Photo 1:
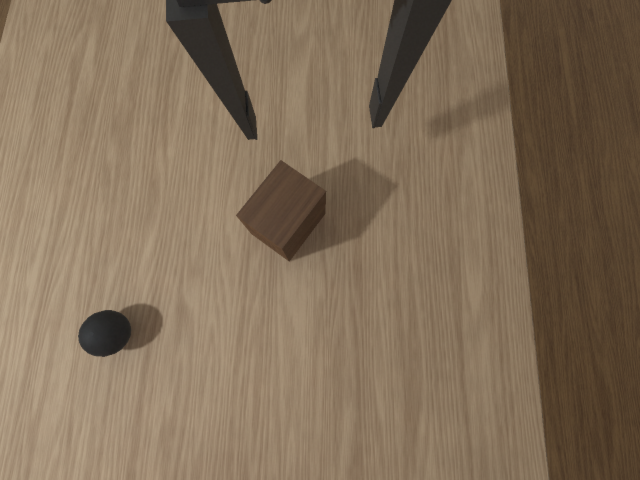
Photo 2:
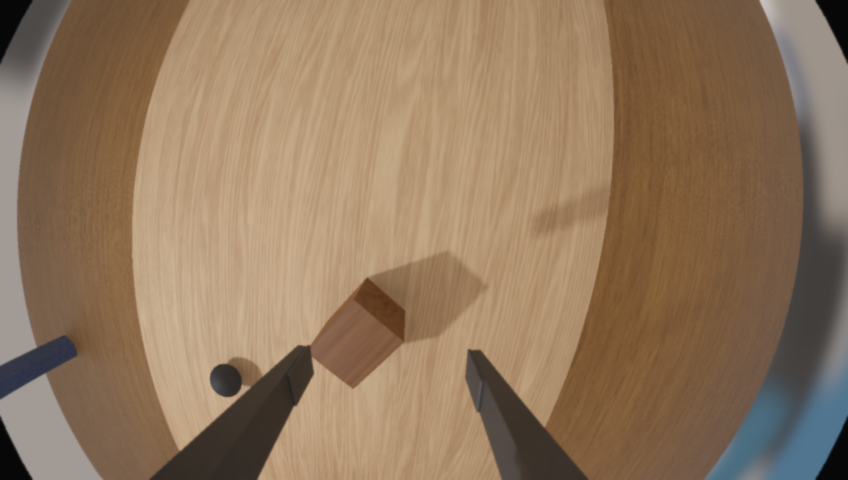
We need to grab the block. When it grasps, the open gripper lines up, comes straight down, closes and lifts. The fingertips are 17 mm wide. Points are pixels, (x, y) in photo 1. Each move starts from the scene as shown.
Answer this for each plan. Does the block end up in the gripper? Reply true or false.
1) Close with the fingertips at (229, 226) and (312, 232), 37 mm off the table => true
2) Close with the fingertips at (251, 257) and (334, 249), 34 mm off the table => false
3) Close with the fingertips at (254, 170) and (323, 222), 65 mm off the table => true
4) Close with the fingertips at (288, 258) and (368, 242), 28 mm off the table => false
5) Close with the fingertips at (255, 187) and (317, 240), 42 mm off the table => true
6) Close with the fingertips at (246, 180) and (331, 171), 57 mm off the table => false
